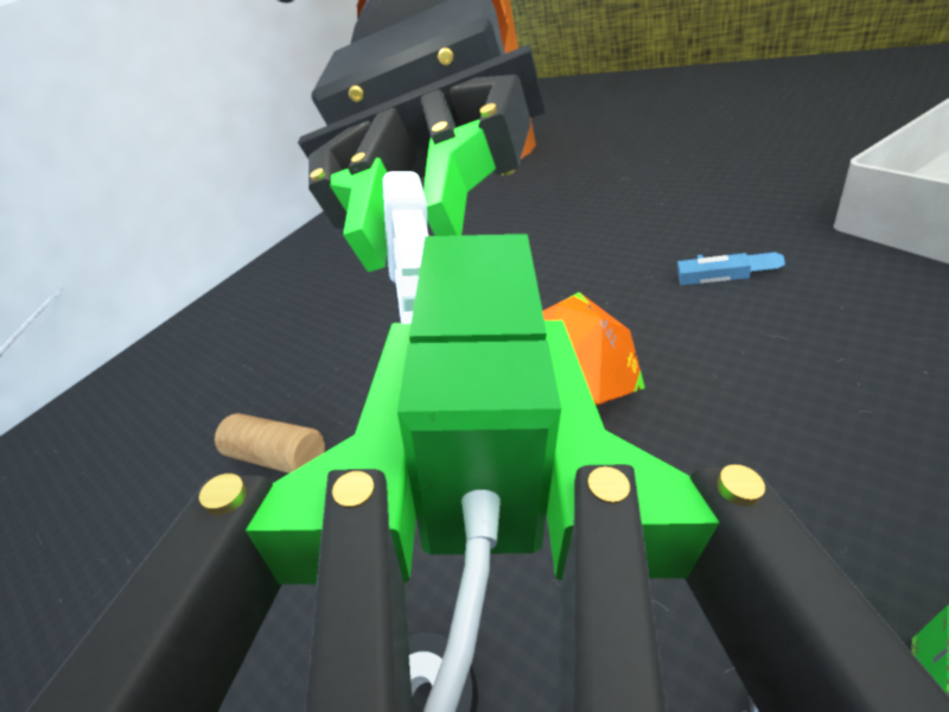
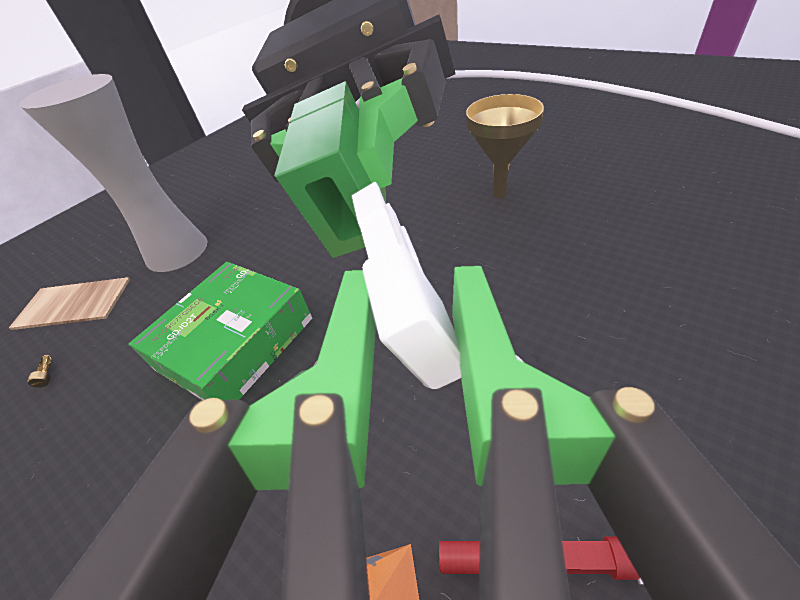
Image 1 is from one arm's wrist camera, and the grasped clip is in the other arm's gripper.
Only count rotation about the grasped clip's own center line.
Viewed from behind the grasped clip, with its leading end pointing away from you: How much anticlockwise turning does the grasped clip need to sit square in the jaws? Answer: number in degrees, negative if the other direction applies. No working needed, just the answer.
-24
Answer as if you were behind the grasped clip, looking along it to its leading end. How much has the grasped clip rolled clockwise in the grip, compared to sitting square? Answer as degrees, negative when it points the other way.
-24
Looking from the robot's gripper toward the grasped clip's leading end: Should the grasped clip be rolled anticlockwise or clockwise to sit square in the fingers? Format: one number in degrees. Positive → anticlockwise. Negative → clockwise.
-24
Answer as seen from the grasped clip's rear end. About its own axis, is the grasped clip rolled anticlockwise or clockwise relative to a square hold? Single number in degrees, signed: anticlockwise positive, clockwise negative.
24
